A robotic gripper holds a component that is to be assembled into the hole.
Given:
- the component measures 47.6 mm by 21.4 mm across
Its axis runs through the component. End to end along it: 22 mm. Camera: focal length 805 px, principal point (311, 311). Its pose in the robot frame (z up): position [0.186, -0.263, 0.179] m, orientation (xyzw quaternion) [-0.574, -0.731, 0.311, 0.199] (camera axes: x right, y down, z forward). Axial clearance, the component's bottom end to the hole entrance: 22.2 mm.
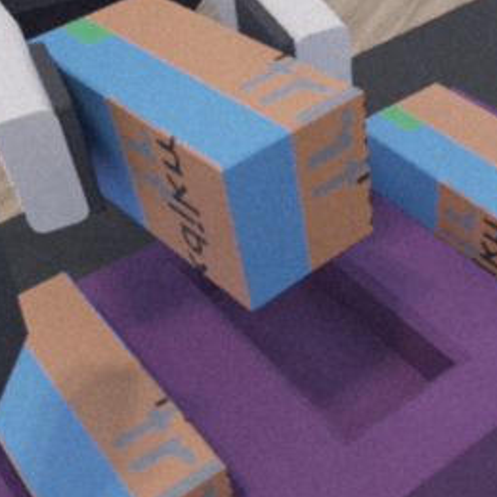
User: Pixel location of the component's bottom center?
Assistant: (210, 199)
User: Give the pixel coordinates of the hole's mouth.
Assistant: (306, 305)
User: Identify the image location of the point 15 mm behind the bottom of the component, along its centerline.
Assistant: (189, 111)
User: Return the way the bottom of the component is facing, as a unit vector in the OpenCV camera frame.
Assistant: [0.10, 0.70, 0.70]
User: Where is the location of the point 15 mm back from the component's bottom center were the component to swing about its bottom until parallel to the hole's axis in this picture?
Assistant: (193, 113)
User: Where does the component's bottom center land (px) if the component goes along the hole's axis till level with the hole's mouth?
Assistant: (231, 301)
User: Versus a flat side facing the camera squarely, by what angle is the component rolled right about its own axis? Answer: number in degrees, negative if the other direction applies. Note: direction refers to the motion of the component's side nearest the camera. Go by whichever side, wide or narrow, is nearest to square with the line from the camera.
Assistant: +28
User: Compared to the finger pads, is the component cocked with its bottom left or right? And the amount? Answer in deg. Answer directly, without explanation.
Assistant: 1° right
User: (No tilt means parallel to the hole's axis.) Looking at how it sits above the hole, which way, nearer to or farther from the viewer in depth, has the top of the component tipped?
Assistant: Away from the viewer
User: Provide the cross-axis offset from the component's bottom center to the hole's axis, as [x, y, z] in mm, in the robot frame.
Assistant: [-1.8, 12.9, 0.0]
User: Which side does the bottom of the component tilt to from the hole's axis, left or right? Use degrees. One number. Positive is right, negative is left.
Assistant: +2
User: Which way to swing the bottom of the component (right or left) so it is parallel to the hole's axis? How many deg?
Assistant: 2° left
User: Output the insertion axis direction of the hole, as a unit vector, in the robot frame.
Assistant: [0.00, 0.00, -1.00]
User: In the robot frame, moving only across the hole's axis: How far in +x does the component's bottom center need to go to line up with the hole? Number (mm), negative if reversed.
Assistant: -1.8
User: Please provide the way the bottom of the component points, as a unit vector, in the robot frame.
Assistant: [0.02, 0.04, -1.00]
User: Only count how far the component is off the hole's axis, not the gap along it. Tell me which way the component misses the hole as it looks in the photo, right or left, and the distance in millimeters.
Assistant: Left, 12.5 millimeters
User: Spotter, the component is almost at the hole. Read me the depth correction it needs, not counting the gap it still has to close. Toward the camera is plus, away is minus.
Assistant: +3.5 mm
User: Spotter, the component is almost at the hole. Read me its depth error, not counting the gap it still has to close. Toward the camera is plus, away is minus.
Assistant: -3.5 mm
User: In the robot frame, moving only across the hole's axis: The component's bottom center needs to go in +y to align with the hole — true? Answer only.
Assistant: yes
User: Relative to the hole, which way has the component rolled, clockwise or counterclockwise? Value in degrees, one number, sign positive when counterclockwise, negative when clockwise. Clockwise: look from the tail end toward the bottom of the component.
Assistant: +4
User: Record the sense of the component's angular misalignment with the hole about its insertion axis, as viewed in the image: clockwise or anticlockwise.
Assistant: anticlockwise
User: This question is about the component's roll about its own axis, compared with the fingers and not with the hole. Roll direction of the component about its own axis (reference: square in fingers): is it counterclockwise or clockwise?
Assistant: counterclockwise
